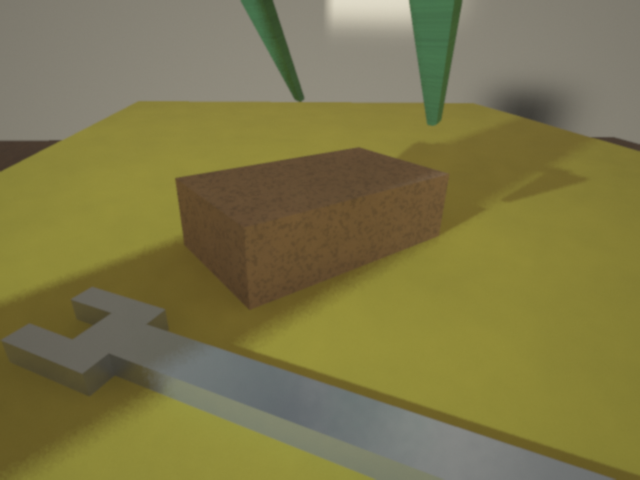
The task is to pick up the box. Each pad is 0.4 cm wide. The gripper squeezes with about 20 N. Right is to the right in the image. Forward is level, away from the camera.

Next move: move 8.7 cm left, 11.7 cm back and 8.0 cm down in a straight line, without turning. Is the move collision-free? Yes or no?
No
